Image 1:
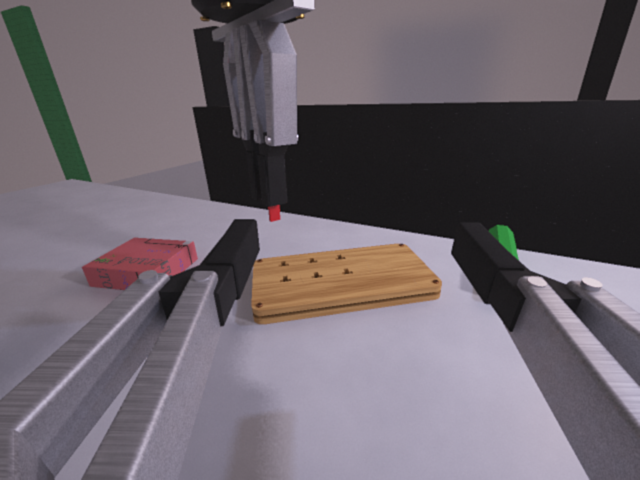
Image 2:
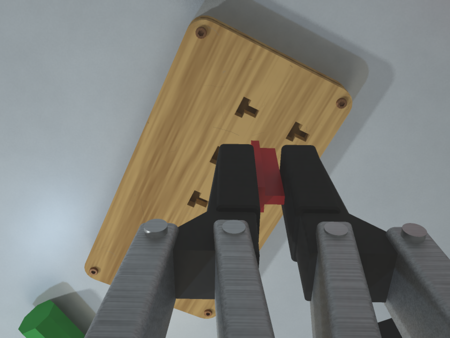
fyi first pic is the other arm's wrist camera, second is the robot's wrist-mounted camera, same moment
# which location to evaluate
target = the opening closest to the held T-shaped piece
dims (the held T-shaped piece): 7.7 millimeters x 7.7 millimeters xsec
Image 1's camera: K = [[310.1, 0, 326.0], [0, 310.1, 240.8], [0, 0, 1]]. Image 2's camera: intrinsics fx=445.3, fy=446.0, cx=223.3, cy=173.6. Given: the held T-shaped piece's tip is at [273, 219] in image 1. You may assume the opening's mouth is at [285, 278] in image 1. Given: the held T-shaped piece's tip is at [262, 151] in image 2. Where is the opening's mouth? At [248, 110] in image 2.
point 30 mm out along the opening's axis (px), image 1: [281, 244]
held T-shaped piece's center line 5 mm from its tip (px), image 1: [272, 212]
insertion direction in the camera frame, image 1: [0.03, 0.90, 0.43]
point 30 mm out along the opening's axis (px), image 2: [251, 137]
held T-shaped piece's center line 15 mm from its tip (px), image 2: [265, 174]
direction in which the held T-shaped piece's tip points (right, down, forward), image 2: [0.01, -0.47, 0.88]
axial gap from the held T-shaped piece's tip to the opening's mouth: 5.06 cm
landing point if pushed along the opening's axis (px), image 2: [253, 101]
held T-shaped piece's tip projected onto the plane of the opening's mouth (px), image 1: [279, 279]

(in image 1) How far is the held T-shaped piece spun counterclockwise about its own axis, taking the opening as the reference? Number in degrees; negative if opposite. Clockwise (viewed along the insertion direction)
25

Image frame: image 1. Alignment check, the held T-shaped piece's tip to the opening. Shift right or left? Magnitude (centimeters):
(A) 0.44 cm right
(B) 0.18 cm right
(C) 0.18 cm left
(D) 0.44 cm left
A
